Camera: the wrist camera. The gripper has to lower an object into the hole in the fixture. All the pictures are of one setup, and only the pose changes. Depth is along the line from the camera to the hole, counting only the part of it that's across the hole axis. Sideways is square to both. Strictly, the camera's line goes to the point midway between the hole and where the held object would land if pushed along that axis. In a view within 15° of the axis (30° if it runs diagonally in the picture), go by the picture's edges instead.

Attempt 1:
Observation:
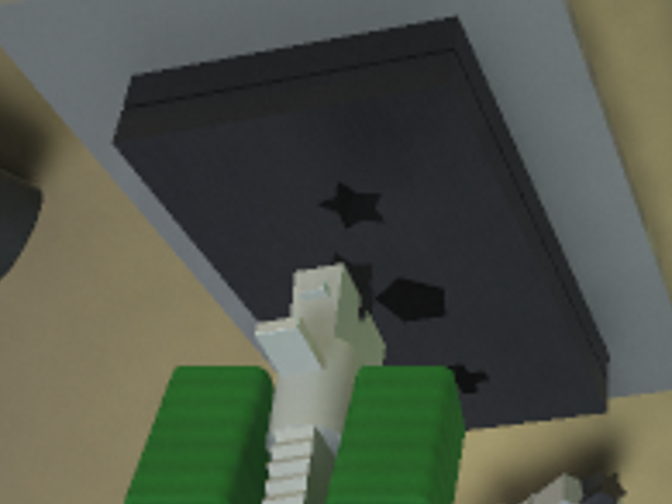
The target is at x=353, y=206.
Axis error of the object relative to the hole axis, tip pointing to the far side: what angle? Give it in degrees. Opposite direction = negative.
8
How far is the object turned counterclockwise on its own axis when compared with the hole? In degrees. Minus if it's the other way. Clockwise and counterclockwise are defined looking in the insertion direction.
-3
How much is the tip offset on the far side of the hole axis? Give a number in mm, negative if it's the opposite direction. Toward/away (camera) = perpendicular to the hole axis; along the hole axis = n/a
1.3

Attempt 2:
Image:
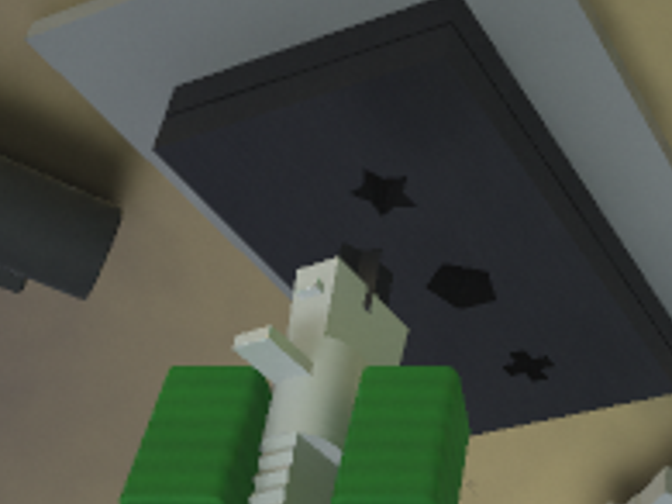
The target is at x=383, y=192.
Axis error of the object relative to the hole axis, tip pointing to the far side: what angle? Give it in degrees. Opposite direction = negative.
1
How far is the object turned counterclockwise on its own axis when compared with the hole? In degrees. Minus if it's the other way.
2
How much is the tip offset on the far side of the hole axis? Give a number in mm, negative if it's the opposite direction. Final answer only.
-1.2

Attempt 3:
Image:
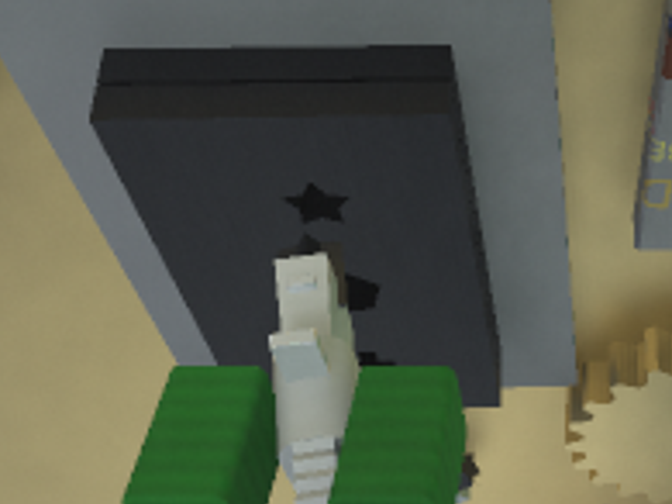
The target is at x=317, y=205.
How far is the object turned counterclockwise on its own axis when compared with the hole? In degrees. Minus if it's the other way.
1
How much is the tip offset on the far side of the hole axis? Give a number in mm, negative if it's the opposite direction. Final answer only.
-7.9

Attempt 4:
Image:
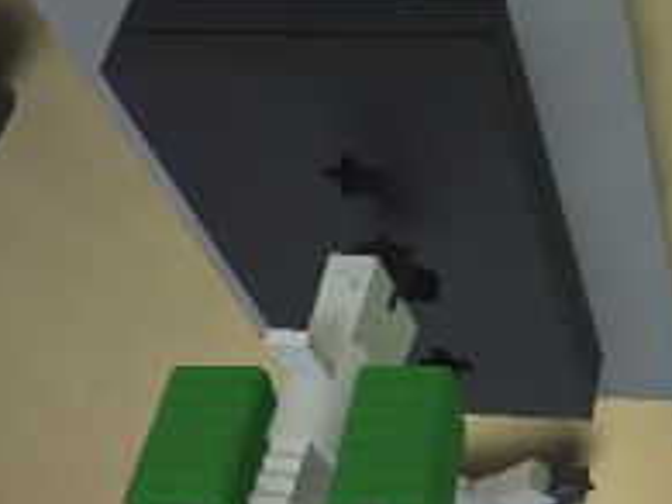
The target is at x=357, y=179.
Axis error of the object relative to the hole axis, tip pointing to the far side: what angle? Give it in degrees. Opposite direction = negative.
-2
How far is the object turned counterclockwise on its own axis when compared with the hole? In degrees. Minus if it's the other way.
3
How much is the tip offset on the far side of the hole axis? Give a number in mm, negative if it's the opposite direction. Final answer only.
8.2

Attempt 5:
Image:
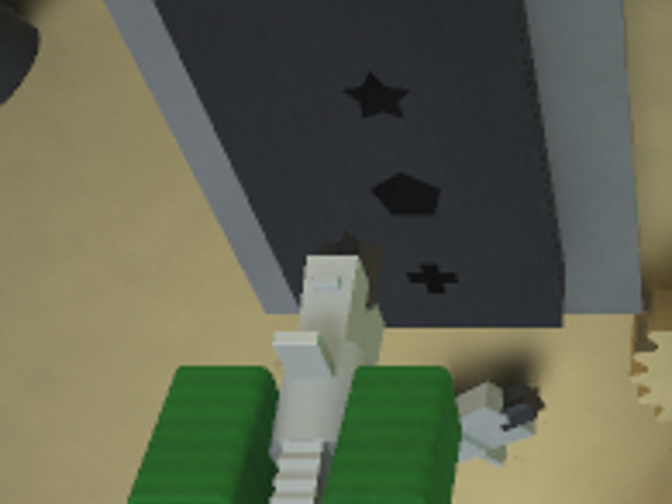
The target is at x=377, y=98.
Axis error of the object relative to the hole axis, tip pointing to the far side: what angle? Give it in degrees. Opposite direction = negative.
0
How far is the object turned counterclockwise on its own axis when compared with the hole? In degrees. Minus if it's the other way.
0
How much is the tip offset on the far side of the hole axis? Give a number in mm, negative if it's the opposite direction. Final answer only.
0.0

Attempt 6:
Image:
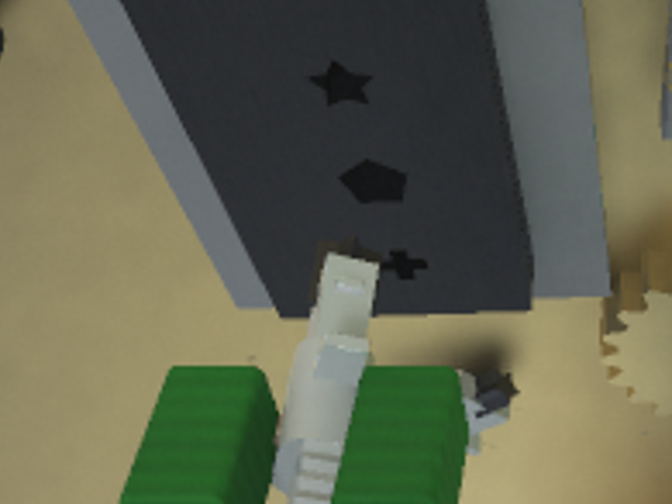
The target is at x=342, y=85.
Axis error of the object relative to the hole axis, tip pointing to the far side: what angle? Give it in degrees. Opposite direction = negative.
0
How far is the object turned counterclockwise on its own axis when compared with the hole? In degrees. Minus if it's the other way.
-23
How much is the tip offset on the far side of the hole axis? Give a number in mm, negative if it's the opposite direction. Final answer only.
-1.9

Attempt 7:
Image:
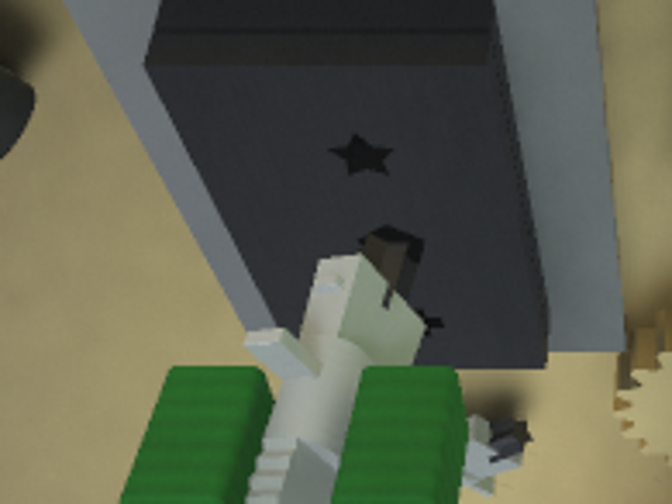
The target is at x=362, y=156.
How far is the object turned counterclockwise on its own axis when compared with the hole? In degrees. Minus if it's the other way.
21
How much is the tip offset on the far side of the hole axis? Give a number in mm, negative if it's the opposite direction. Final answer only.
-9.0

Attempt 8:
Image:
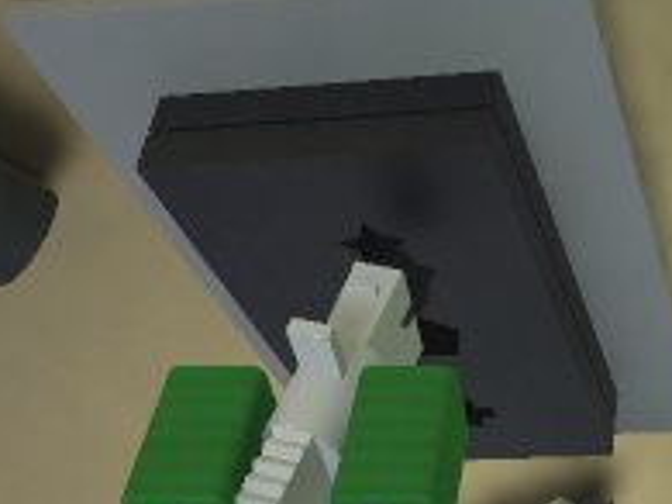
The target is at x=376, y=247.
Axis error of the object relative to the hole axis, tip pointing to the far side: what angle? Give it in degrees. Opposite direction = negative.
2
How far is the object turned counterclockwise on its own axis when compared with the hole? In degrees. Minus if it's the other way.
-8
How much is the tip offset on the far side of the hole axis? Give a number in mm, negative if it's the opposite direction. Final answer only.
-1.7
